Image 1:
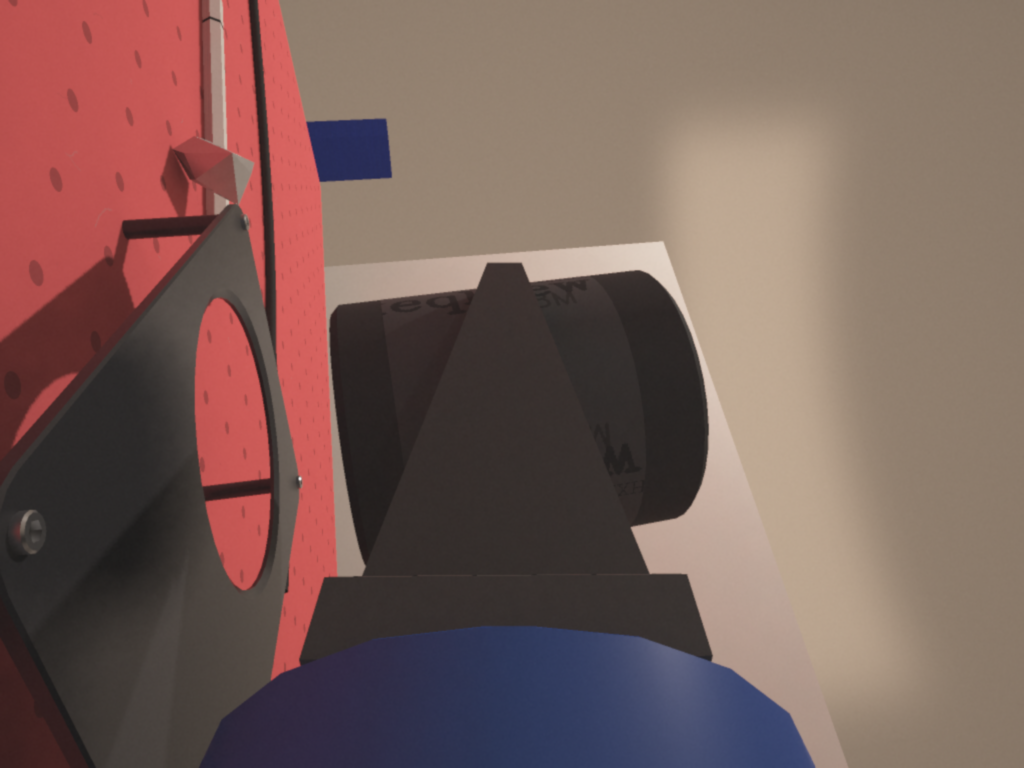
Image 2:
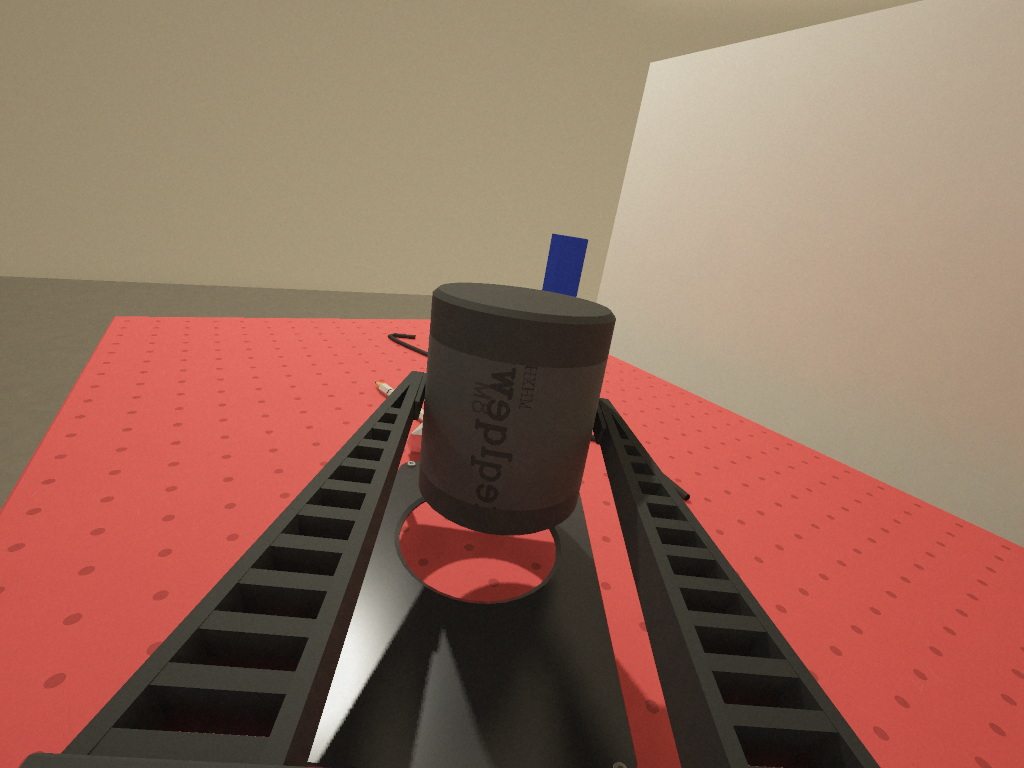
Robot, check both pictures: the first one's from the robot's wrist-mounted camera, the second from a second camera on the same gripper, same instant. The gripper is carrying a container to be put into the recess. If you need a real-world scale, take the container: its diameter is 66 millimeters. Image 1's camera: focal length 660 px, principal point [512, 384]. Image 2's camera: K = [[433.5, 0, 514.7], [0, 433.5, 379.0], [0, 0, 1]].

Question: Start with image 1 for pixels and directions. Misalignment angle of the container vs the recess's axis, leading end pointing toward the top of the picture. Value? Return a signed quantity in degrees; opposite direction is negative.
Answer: -2
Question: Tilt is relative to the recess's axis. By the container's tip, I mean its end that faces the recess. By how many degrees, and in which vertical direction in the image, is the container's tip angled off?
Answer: 2° down
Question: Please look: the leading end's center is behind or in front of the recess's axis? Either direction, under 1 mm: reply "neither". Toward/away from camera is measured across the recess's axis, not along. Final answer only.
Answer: behind
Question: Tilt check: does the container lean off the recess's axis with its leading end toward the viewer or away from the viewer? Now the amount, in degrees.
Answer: 1° toward
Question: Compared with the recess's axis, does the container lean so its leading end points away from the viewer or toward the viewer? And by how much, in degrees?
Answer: 1° toward
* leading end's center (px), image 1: [351, 439]
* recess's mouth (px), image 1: [246, 441]
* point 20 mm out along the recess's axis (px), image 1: [333, 431]
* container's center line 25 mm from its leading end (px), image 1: [451, 424]
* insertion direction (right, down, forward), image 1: [-0.98, 0.10, -0.15]
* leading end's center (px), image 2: [498, 486]
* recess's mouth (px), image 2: [479, 534]
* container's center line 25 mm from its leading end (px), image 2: [506, 432]
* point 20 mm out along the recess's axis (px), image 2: [486, 495]
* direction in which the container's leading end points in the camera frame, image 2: [-0.14, 0.94, 0.31]
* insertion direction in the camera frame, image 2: [-0.16, 0.93, 0.34]
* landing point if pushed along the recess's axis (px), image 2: [490, 531]
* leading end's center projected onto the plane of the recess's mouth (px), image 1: [252, 450]
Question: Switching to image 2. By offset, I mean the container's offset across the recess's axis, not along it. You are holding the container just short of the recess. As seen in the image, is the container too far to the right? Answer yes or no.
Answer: Yes
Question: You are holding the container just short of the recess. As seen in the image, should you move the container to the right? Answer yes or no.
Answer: No
